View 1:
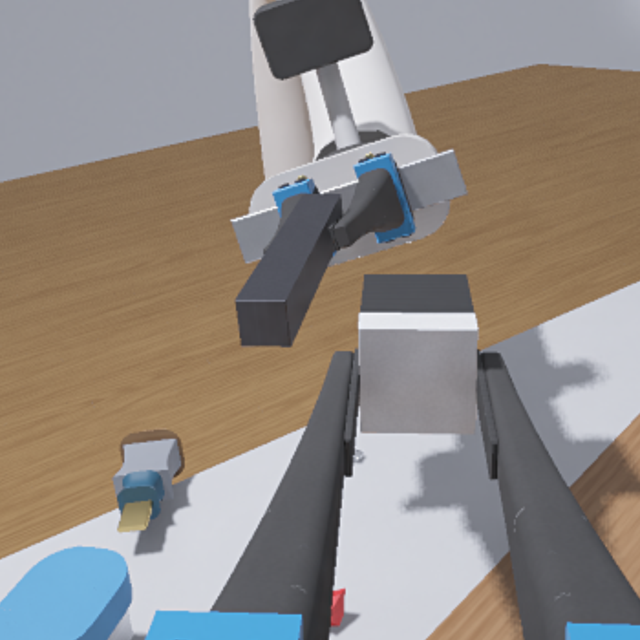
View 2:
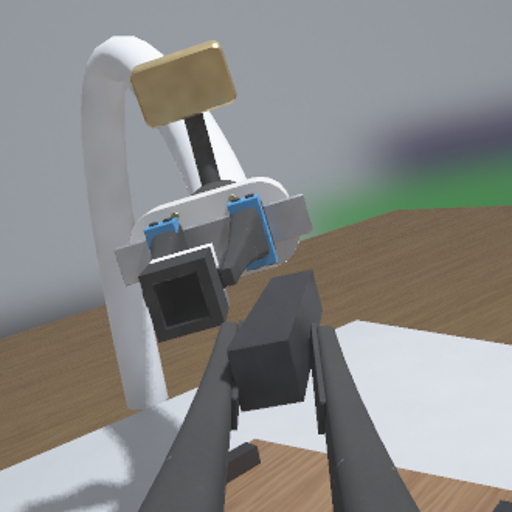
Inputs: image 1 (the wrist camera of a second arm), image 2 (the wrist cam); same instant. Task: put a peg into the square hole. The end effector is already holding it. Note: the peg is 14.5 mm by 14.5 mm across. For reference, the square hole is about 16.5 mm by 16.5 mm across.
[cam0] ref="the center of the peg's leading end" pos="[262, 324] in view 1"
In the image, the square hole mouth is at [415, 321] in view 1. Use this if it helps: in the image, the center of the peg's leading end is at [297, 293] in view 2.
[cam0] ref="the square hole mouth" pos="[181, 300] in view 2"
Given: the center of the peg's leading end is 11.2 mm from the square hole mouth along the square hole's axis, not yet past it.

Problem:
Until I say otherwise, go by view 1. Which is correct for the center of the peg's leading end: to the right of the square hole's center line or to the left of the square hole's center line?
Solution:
left

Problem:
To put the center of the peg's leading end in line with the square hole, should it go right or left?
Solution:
right

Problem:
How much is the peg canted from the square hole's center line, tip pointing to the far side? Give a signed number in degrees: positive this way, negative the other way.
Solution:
5

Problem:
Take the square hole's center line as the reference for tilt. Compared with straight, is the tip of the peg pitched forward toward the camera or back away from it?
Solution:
The tip is pitched back away from the camera.

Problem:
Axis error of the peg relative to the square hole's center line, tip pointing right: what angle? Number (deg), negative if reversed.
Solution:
-5

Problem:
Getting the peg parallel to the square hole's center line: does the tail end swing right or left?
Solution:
left

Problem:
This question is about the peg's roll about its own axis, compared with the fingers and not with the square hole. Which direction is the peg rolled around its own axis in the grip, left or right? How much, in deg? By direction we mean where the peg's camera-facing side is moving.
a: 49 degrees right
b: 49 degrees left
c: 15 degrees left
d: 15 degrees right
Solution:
d

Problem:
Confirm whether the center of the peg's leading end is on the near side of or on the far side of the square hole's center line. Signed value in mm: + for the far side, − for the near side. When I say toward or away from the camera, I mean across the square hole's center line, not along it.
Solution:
13.9

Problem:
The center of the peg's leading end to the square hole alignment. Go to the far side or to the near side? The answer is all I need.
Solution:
near side
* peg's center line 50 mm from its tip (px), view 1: [302, 250]
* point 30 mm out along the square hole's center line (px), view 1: [413, 277]
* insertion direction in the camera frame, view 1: [-0.06, 0.27, -0.96]
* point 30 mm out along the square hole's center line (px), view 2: [169, 323]
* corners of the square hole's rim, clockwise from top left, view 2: [153, 285], [196, 272], [209, 315], [166, 327]
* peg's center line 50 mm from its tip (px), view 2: [281, 332]
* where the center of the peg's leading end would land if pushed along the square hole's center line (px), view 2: [295, 286]
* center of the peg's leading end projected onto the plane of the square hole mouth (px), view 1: [255, 342]

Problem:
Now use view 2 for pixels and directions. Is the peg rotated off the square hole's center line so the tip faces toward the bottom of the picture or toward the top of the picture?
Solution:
down
